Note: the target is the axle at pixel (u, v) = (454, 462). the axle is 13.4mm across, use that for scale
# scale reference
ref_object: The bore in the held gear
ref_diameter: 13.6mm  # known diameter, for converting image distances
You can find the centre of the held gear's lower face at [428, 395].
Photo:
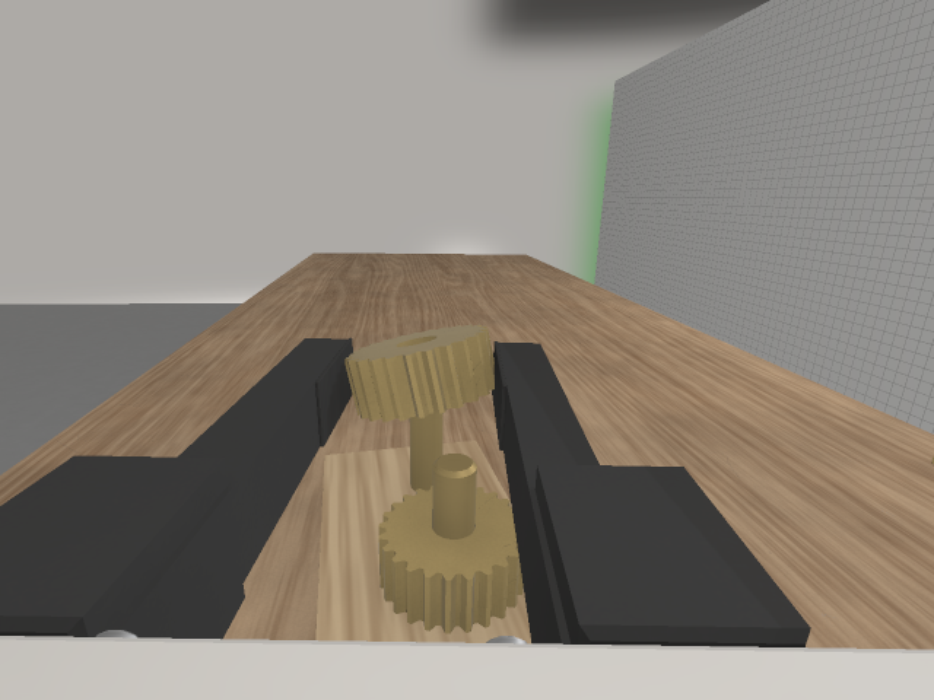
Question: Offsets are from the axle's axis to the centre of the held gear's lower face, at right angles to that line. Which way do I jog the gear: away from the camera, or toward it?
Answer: toward

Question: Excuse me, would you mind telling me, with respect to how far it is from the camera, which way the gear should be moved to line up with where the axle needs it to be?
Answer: Nearer the camera

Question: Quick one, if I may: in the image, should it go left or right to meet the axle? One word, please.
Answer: right

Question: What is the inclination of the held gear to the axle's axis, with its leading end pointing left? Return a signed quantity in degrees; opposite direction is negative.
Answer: -12

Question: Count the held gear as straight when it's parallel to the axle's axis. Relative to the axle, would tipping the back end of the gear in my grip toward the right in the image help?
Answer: Yes

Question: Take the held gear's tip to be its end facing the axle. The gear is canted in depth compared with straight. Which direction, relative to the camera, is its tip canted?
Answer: Toward the camera
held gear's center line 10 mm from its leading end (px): [421, 366]
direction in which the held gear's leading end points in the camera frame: [0.19, 0.97, 0.18]
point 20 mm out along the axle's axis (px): [456, 400]
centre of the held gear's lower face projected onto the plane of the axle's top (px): [428, 433]
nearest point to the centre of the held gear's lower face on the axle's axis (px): [455, 420]
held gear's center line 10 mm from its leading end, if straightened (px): [428, 366]
